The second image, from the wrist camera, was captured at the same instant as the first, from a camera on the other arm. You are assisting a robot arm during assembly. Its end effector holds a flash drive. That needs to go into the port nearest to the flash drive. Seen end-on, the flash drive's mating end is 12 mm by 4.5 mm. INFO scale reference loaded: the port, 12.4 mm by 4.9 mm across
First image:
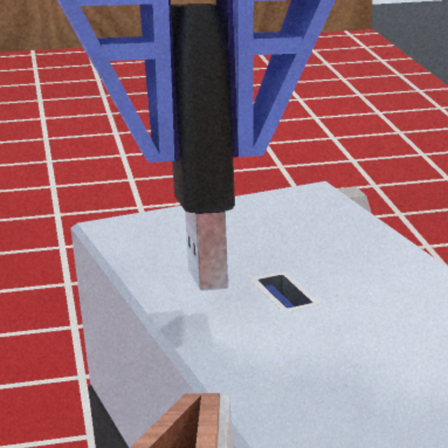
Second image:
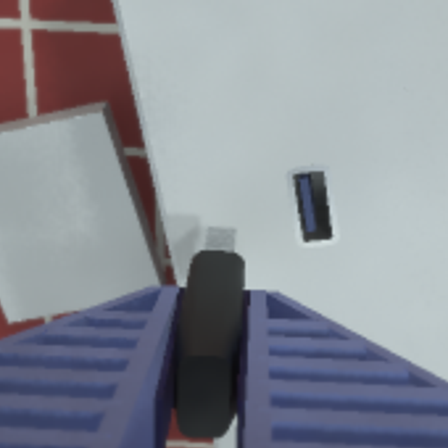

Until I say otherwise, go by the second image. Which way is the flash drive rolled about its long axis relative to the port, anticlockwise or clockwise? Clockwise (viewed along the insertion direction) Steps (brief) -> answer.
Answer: Across its tip, its midline runs from x=206, y=262 to x=235, y=263
Matched to the port, that would run from x=206, y=265 to x=235, y=261
So it's rolled about 11° clockwise
Answer: clockwise

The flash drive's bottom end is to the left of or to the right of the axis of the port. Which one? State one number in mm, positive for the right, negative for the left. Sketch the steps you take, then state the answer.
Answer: Tip at x=221, y=263, port at x=313, y=207
Gap along the axis ≈ 6.9 mm
Pushed straight in, it lands at x=224, y=241
Its miss has a component of 86.5 px to the left
Scale that way ≈ 6.22 px/mm
Offset = 86.5 / 6.22 = 13.9 mm
Answer: -13.9

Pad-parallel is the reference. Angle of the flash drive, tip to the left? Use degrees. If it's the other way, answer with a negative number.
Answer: 0

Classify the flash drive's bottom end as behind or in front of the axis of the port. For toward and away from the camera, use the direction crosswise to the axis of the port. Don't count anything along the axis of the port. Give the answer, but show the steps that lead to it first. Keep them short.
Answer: The second image: tip at x=221, y=263, port at x=313, y=207
The first image: tip at x=208, y=279, port at x=284, y=291
Let g be the gap along the axis, d the offset away from the second image's camera, and s the offset to the right in the second image
s ≈ -13.9 mm
In the second image it looks 8.4 mm out along the axis: 0.47 g + 0.88 d + 0.09 s = 8.4
In the first image it looks 1.8 mm out along the axis: 0.9 g - 0.42 d + 0.09 s = 1.8
Solving: g = 6.8 mm, d = 7.3 mm
Answer: behind

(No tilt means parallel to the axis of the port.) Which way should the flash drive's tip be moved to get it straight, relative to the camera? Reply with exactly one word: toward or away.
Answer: toward

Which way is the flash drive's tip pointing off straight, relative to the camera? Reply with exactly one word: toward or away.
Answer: away

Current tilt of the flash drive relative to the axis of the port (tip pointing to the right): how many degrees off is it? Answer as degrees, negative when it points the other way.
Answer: -1

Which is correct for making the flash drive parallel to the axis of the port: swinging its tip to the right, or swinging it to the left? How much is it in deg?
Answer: right, 1°

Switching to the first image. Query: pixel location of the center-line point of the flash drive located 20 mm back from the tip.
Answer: x=201, y=150

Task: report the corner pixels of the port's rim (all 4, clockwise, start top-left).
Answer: x=256, y=279, x=282, y=274, x=313, y=303, x=286, y=308

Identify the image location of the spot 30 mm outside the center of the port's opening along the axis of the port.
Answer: x=282, y=113

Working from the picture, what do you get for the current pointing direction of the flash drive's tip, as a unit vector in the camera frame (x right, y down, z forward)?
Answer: [0.02, 0.92, 0.40]

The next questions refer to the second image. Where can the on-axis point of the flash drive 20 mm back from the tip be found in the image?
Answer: x=213, y=319

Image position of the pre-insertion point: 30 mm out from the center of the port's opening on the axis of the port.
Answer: x=316, y=315

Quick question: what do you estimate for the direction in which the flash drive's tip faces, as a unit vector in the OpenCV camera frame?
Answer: [0.03, -0.29, 0.96]

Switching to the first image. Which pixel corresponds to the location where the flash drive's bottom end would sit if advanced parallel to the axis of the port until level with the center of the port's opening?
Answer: x=210, y=319

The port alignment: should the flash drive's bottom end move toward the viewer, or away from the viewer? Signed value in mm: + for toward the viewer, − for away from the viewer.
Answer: -9.7
